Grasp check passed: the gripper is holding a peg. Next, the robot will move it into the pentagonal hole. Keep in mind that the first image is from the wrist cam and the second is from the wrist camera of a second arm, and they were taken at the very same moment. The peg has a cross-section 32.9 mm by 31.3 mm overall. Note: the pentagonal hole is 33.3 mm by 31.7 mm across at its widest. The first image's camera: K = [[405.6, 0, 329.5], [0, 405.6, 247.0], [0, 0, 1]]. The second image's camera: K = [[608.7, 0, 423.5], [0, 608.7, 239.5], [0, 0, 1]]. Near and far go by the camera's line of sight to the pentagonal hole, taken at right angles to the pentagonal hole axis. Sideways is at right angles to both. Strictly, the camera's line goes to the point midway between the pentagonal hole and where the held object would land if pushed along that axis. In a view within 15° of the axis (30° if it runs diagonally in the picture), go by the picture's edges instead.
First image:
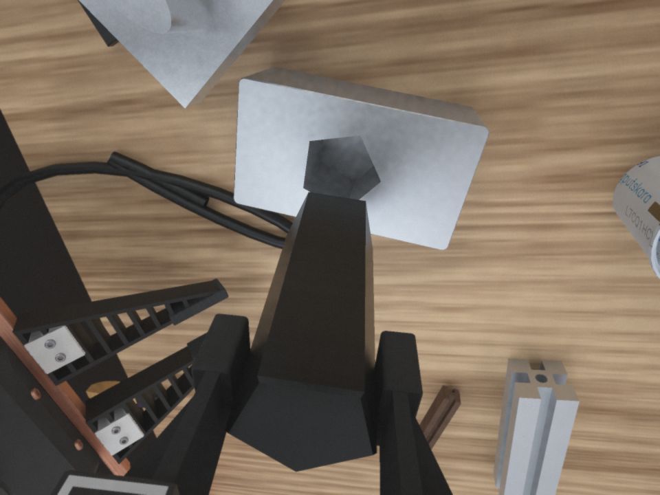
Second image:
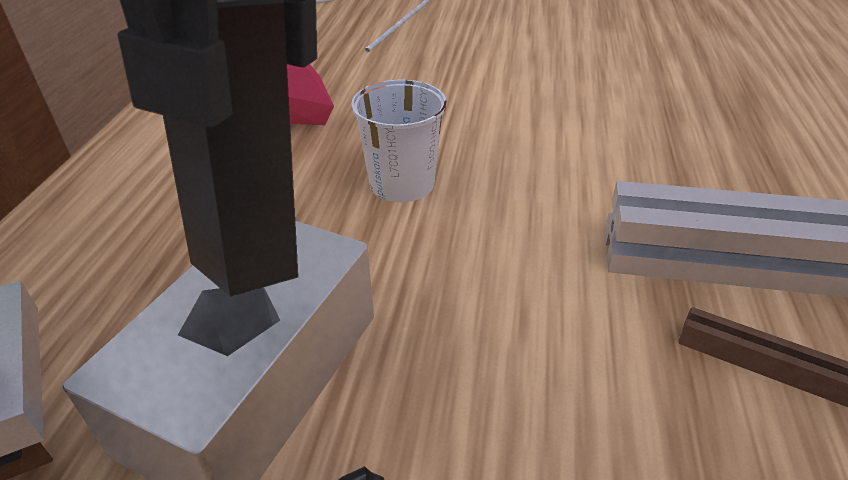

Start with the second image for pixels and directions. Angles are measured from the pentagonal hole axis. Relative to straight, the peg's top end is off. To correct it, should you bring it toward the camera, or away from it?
toward
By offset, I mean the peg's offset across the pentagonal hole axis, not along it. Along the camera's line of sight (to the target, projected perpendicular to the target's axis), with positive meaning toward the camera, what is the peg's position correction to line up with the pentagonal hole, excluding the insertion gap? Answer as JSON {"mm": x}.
{"mm": -6.9}
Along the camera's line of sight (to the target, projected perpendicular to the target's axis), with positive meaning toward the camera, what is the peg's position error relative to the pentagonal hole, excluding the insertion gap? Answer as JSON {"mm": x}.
{"mm": 6.9}
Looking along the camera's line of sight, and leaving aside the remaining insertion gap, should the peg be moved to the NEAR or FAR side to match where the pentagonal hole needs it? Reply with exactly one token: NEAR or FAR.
FAR
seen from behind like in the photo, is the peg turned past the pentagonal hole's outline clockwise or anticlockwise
clockwise
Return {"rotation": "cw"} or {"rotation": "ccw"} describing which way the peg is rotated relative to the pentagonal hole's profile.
{"rotation": "cw"}
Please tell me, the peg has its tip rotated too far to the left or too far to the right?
Too far to the left.
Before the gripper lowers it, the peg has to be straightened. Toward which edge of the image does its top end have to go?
Left
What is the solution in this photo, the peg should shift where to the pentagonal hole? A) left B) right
A
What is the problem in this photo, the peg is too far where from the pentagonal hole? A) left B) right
B
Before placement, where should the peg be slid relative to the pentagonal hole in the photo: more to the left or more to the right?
It should be slid more to the left.
